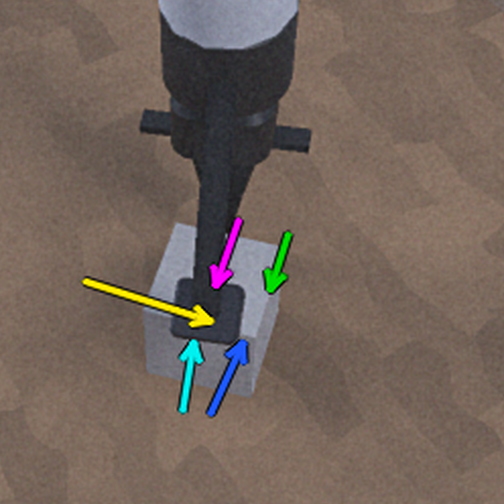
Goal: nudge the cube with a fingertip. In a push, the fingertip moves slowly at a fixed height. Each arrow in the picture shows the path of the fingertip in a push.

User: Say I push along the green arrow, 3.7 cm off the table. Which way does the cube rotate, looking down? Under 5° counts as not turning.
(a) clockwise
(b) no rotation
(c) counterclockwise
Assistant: a
